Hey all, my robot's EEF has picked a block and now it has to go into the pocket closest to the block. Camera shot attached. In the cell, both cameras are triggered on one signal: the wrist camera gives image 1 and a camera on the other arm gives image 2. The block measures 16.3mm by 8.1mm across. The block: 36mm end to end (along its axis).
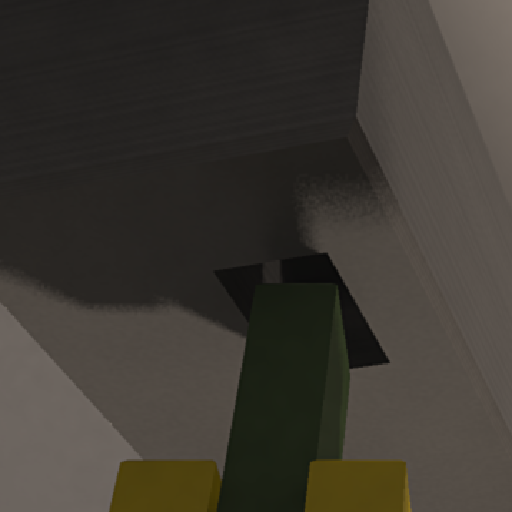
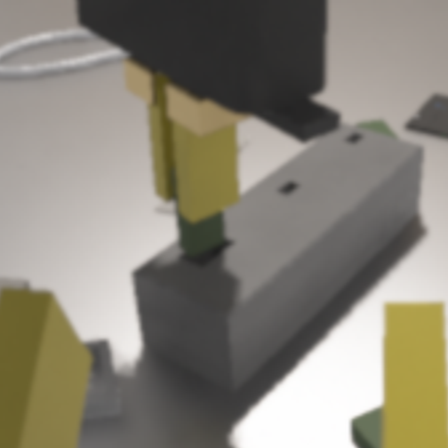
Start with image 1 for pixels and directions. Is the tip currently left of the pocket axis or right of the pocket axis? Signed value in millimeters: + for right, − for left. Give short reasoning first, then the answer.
Tip at (306, 325), pocket at (305, 319)
Gap along the axis ≈ 2.0 mm
Pushed straight in, it lands at (308, 309)
Its miss has a component of 1.3 px right
Scale that way ≈ 9.55 px/mm
Offset = 1.3 / 9.55 = 0.1 mm
Final answer: 0.1
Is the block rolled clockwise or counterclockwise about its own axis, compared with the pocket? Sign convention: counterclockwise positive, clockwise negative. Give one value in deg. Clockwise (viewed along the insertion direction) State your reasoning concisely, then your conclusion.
Across its tip, its midline runs from (275, 325) to (336, 325)
Matched to the pocket, that would run from (277, 330) to (335, 321)
So it's rolled about 15° clockwise
Final answer: -15
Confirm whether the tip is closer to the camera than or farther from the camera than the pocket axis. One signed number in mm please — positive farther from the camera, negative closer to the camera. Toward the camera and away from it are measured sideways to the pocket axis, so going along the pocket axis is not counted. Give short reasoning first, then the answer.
Image 1: tip at (306, 325), pocket at (305, 319)
Image 2: tip at (202, 245), pocket at (207, 249)
Let g be the gap along the axis, d the offset away from image 1's camera, and s the offset to the right in image 1
s ≈ 0.1 mm
In image 1 it looks 0.7 mm out along the axis: 0.83 g + 0.56 d = 0.7
In image 2 it looks -1.6 mm across the axis (right is positive): 0.92 d - 0.4 s = -1.6
Solving: g = 2.0 mm, d = -1.7 mm
Final answer: -1.7
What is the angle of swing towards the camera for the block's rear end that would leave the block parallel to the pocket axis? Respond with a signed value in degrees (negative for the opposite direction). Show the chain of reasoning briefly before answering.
If it were straight, the block would be seen about 56° from end-on
It's seen about 55° from end-on
Its rear end leans 56 - 55 = 1° closer to the camera, so its tip points farther from the camera
Final answer: -1
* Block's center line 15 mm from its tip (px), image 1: (288, 456)
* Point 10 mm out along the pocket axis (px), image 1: (294, 402)
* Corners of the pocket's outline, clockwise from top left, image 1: (212, 271), (326, 252), (390, 363), (286, 378)
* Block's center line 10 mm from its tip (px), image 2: (200, 224)
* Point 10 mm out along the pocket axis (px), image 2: (205, 227)
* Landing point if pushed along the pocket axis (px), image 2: (202, 250)
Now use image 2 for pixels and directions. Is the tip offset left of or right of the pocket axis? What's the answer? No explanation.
Left
